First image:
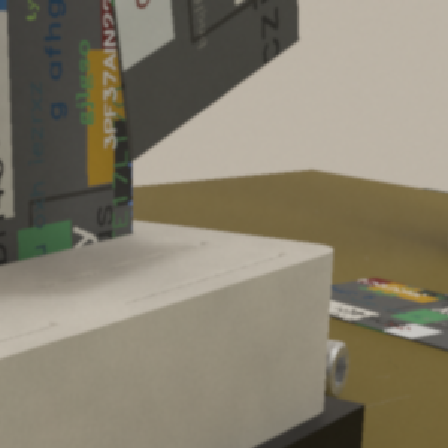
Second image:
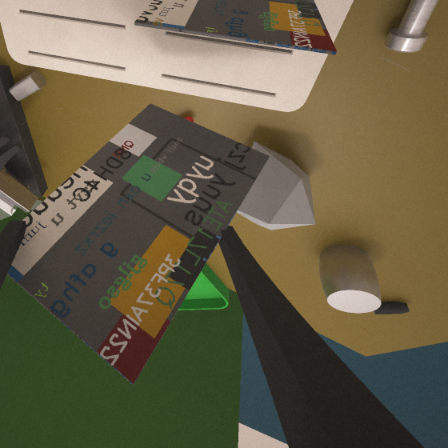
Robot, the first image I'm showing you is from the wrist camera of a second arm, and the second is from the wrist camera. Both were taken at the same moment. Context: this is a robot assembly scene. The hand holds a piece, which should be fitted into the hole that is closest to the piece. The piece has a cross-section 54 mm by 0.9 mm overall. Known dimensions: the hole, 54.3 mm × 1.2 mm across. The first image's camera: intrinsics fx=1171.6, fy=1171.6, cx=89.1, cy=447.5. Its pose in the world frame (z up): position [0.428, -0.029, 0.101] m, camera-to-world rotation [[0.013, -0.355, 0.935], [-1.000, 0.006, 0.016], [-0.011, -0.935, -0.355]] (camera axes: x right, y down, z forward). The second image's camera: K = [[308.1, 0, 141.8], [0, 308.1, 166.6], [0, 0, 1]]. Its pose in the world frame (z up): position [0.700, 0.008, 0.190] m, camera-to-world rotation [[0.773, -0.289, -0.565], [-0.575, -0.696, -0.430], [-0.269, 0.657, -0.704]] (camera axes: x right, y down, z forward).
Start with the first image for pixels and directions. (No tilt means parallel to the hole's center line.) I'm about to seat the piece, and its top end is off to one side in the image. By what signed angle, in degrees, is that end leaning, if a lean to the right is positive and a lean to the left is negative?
-5°
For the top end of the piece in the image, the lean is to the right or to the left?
left
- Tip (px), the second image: (205,128)
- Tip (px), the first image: (220,97)
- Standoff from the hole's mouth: 33.9 mm
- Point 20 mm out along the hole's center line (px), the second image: (212,106)
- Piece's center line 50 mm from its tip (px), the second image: (132,214)
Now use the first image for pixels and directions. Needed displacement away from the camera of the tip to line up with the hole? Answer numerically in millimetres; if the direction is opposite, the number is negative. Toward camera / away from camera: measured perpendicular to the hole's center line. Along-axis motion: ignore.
+1.8
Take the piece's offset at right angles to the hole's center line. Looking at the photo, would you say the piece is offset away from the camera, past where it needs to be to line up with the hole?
No
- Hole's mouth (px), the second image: (216,84)
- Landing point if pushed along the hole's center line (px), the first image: (215,277)
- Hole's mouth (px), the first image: (209,275)
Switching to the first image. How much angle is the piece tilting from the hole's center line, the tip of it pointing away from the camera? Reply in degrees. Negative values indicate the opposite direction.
+20
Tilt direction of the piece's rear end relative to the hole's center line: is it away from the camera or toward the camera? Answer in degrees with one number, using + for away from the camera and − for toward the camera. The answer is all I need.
-20
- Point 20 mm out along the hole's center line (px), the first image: (212,172)
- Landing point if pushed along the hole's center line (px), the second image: (214,88)
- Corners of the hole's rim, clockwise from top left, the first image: (124,300), (277,254), (281,254), (129,301)
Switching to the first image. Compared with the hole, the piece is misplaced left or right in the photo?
Right
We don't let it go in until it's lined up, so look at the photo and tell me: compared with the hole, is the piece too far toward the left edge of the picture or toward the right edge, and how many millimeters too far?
Toward the right edge, 1.2 mm
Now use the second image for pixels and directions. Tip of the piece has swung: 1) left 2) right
2
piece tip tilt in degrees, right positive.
20
